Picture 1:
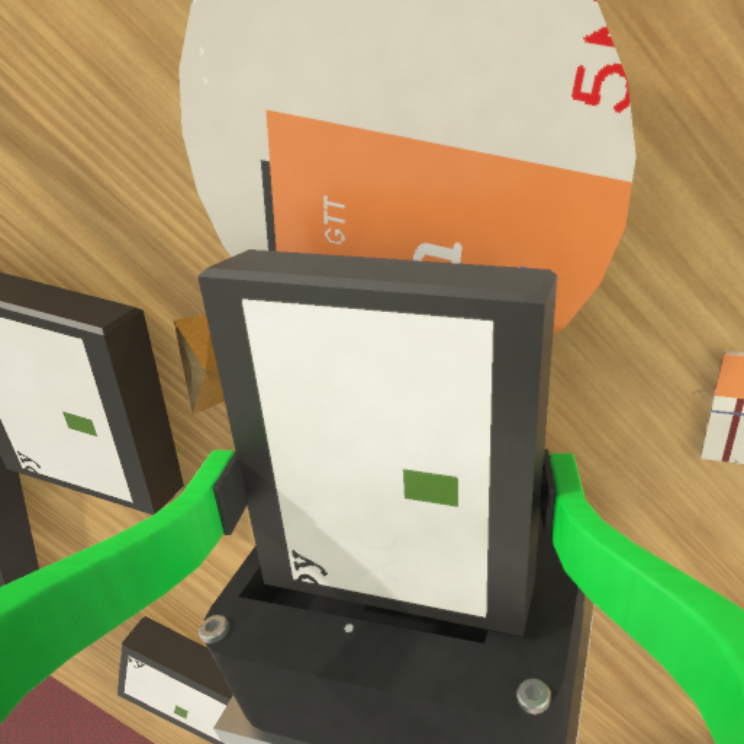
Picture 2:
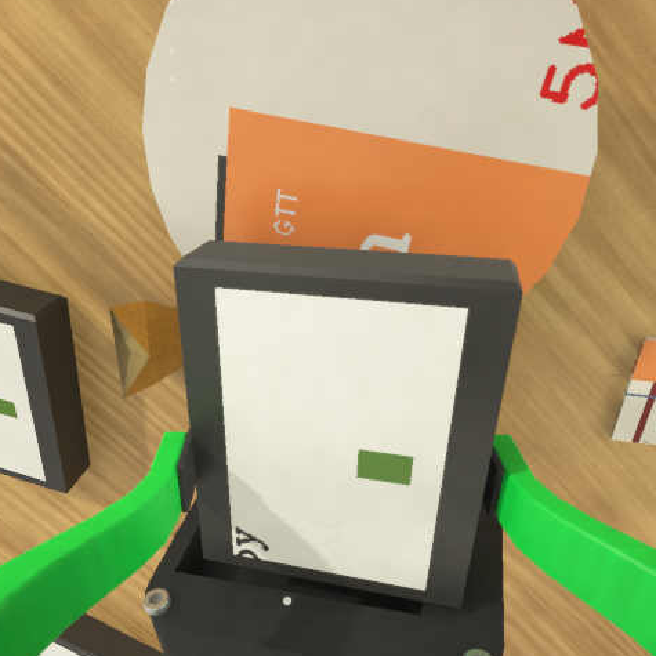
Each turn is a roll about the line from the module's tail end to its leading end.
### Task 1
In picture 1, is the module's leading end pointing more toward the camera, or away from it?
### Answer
away
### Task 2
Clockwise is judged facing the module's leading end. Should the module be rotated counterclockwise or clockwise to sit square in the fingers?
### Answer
clockwise
